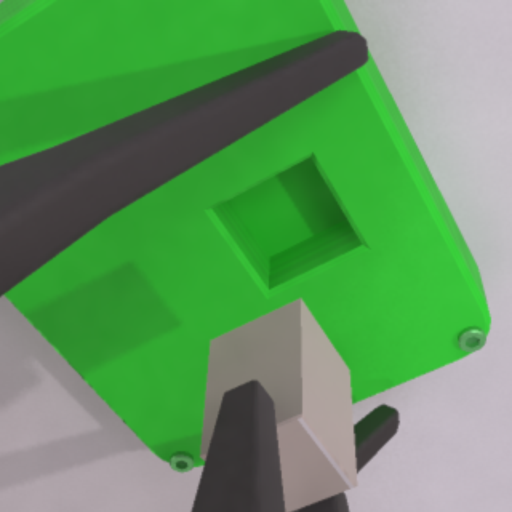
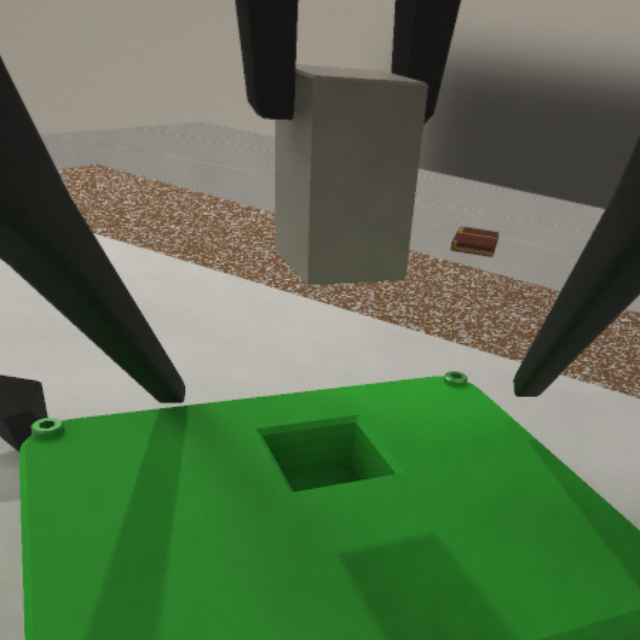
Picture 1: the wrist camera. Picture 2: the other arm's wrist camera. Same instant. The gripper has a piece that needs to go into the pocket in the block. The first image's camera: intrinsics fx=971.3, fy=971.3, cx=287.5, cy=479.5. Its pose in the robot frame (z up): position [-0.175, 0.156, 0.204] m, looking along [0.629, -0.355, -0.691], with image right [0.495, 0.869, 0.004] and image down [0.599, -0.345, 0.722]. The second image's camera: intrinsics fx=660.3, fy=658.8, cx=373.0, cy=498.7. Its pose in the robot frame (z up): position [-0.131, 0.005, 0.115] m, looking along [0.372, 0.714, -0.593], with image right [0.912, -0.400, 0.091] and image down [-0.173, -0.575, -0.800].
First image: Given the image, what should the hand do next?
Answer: It's lined up and straight, so push it straight in.
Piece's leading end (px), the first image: (281,354)
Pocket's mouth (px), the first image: (288,230)
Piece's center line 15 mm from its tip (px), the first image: (280,417)
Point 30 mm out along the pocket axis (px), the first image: (289,328)
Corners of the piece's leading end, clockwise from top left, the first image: (210,339), (300,296), (349,369), (263,406)
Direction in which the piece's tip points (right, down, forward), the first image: [0.00, -0.72, 0.69]
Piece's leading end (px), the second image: (338,266)
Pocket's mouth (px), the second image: (327,450)
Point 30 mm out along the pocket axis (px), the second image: (336,301)
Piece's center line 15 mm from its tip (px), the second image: (344,165)
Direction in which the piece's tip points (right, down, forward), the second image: [-0.09, 0.80, 0.60]
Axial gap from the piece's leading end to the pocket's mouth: 36 mm
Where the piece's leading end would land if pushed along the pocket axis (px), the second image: (327,453)
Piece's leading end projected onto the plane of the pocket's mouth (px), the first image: (281,231)
